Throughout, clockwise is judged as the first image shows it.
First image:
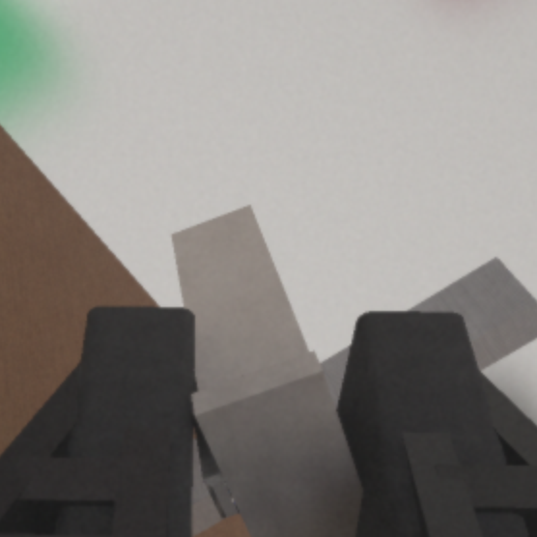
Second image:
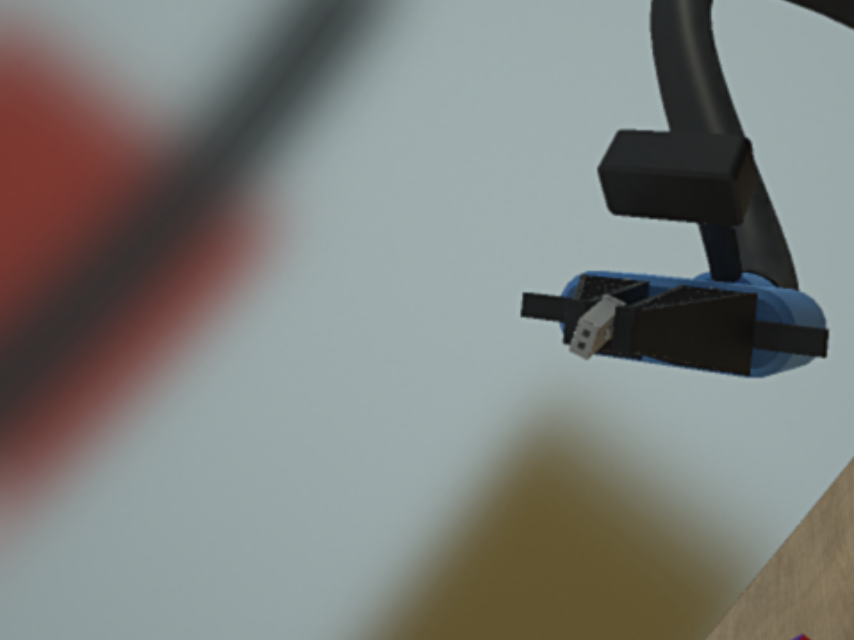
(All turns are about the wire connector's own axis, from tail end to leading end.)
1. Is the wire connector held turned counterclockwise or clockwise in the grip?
counterclockwise

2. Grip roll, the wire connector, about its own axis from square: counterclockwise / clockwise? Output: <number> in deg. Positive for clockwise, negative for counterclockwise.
-21
